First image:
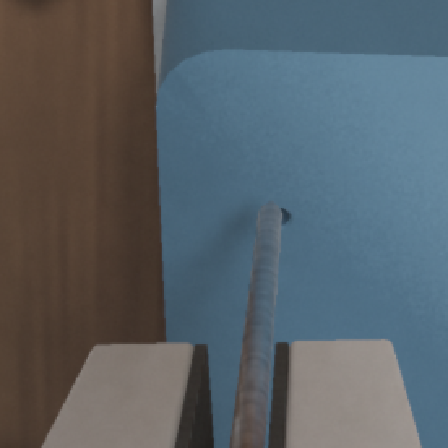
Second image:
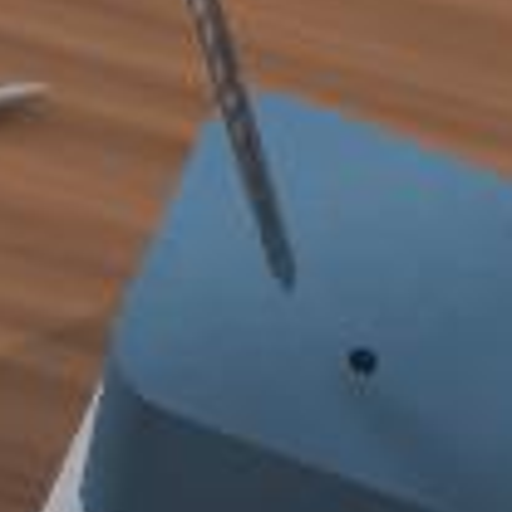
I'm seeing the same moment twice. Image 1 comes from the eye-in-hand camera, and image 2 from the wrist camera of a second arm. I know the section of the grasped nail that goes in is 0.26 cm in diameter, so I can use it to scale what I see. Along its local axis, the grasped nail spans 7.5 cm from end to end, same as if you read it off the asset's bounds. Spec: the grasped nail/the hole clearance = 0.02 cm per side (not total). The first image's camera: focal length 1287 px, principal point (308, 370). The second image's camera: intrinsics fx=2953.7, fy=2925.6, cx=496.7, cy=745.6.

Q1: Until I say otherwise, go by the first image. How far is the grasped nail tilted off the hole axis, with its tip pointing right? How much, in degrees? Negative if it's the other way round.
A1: 1.9
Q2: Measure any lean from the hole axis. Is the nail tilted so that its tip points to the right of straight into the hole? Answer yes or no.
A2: yes
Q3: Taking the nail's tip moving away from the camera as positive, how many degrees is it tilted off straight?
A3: 20.9°
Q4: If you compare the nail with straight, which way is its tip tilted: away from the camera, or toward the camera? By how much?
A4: Away from the camera, 20.9 degrees
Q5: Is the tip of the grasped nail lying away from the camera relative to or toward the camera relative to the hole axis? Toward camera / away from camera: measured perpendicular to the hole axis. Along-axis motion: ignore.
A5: toward
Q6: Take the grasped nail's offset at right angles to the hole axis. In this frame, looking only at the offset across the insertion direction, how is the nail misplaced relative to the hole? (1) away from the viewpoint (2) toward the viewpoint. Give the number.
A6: 2
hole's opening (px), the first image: (277, 218)
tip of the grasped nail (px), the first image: (271, 202)
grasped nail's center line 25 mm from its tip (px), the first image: (262, 293)
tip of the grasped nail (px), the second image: (290, 293)
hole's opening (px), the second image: (365, 360)
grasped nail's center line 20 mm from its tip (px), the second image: (248, 151)
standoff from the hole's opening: 7 mm
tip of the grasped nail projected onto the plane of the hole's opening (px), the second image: (278, 336)
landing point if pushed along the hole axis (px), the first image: (271, 161)
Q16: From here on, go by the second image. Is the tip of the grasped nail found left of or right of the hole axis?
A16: left
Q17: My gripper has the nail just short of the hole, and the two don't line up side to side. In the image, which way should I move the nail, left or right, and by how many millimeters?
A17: Right, 9 mm
